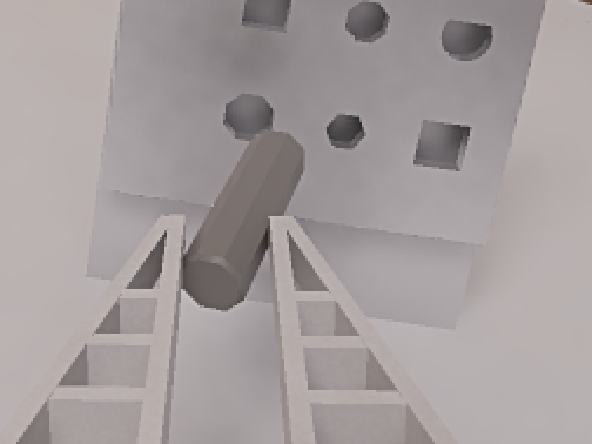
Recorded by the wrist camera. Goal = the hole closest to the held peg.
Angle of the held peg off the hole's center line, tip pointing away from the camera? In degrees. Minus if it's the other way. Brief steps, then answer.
Tip at (278, 153)
30 mm back along its center line: (230, 245)
If it were straight, that would be at (287, 222)
The difference has a component of 24.1 px away from the camera
At about 5.41 px/mm, that's 24.1 / 5.41 = 4.5 mm
Its tail end leans asin(4.5 / 30) = 9° that way, so its tip points toward the camera
So: -9
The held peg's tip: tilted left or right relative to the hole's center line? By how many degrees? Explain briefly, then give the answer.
Tip at (278, 153)
30 mm back along its center line: (230, 245)
If it were straight, that would be at (287, 222)
The difference has a component of 59.2 px left
At about 5.95 px/mm, that's 59.2 / 5.95 = 9.9 mm
Its tail end leans asin(9.9 / 30) = 19° that way, so its tip points right
So: right, 19°
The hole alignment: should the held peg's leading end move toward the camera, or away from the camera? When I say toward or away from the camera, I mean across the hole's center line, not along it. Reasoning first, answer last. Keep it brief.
Tip at (278, 153), hole at (248, 117)
Gap along the axis ≈ 32.9 mm
Pushed straight in, it lands at (271, 98)
Its miss has a component of 17.1 px toward the camera
Scale that way ≈ 4.1 px/mm
Offset = 17.1 / 4.1 = 4.2 mm
So: away
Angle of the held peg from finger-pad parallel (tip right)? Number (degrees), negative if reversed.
18
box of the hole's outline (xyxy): [223, 93, 274, 141]
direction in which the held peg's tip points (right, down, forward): [0.34, -0.42, 0.84]
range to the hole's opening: 22.2 cm
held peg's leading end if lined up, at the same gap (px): (252, 175)
